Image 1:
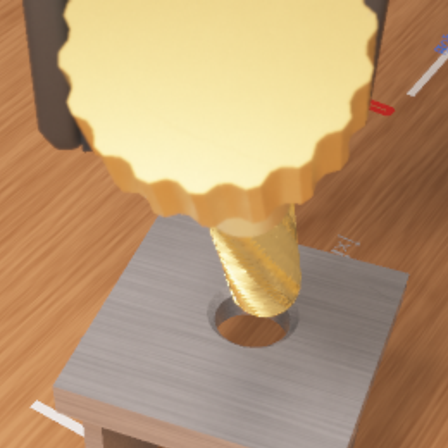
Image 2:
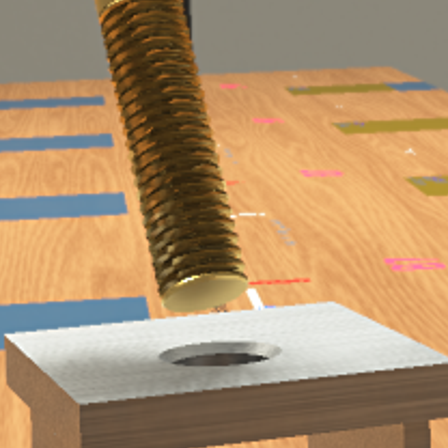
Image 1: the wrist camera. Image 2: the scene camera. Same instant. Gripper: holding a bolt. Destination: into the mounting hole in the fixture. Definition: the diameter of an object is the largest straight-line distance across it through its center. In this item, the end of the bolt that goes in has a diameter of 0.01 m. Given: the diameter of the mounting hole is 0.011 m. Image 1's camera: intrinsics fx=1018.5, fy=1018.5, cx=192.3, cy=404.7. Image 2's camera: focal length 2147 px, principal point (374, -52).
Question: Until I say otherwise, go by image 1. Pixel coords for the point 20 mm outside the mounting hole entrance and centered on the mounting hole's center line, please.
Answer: (262, 204)
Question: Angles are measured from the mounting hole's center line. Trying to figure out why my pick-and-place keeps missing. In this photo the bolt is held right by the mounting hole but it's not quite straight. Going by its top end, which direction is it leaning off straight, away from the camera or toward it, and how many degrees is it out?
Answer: Toward the camera, 30°
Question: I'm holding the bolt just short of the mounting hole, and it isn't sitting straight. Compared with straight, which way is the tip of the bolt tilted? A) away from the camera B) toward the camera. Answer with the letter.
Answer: A
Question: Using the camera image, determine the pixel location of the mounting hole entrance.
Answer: (253, 313)
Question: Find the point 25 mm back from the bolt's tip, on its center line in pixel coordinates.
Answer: (253, 224)
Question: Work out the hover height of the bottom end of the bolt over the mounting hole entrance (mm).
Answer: 6.3
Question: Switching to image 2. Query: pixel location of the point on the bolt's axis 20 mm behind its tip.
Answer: (167, 128)
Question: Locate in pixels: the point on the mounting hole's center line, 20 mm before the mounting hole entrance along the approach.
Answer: (213, 167)
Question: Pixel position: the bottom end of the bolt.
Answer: (205, 295)
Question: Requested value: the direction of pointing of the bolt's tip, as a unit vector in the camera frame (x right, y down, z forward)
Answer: [0.25, 0.86, -0.45]
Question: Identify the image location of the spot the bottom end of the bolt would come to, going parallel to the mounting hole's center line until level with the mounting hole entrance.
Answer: (207, 354)
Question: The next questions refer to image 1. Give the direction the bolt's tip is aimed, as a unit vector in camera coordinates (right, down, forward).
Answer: [0.13, 0.16, 0.98]
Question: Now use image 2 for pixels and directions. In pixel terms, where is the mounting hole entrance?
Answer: (220, 353)
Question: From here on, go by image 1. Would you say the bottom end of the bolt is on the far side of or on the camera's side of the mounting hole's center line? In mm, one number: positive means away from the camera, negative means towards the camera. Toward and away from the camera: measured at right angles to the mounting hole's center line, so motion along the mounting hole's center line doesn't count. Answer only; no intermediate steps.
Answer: -0.3
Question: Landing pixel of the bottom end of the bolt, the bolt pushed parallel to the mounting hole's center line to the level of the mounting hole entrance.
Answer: (262, 316)
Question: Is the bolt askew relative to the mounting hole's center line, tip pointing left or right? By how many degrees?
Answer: 5° right
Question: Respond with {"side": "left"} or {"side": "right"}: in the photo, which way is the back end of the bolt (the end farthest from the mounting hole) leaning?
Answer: {"side": "left"}
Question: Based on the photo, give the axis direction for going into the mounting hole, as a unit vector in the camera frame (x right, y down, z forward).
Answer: [-0.01, 0.63, 0.78]
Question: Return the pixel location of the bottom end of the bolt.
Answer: (265, 284)
